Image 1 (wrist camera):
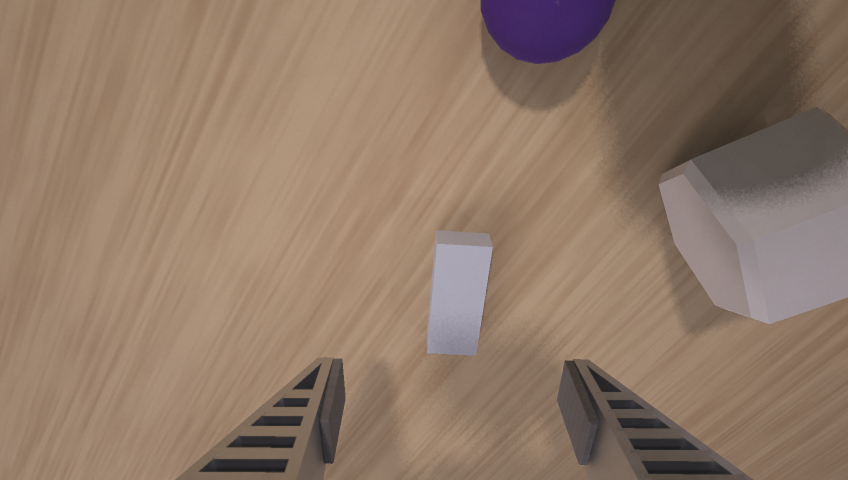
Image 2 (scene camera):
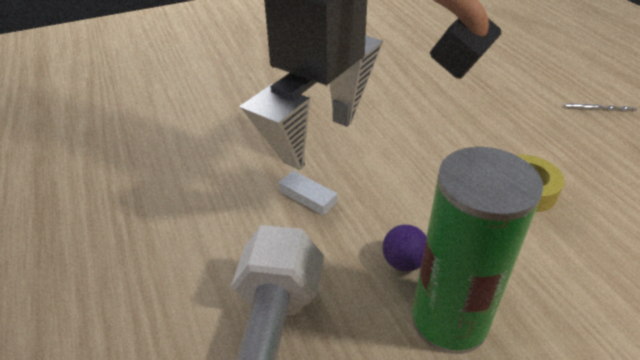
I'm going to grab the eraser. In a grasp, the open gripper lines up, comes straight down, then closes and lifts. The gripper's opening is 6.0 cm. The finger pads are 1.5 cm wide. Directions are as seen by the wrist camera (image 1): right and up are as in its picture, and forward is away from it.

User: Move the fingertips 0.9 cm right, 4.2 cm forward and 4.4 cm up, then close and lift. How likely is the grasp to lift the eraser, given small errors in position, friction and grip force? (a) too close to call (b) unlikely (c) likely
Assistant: a

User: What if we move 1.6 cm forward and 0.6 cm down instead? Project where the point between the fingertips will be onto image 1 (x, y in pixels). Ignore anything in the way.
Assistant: [449, 383]

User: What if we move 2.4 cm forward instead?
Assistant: [448, 357]

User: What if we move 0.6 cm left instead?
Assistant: [432, 379]

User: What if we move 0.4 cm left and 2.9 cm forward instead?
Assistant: [436, 353]
